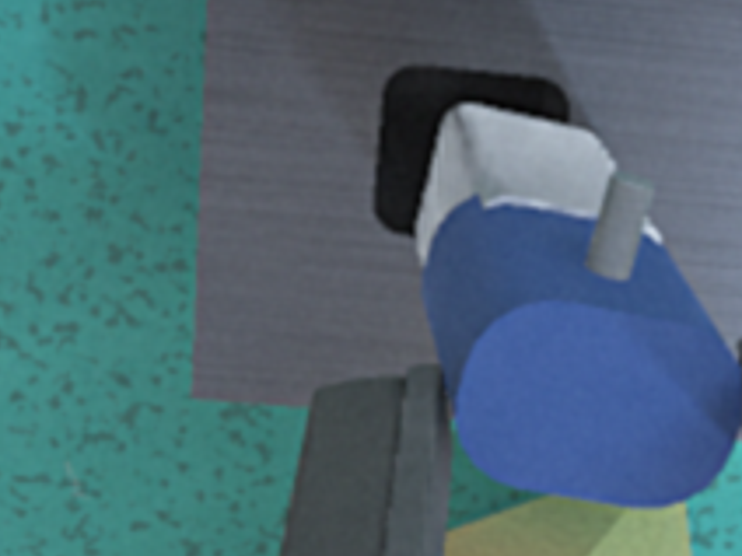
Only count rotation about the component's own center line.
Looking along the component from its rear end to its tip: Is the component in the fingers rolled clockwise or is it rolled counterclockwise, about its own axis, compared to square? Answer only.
Clockwise
